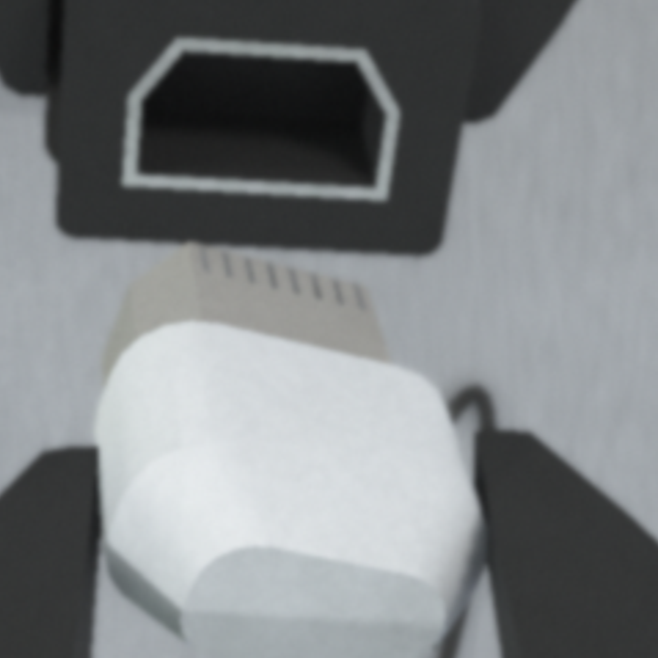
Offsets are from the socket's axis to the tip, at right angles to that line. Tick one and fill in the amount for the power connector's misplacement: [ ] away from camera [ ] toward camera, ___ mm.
Away from camera, 5.4 mm
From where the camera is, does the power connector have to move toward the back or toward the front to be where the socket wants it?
front
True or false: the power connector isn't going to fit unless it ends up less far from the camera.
True
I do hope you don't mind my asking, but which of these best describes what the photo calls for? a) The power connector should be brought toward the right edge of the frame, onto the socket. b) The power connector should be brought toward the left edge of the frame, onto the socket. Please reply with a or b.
a
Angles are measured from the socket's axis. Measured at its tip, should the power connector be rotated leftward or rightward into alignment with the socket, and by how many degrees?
Rightward, 3°
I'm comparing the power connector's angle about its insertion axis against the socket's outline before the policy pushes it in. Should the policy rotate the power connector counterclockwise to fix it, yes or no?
Yes.
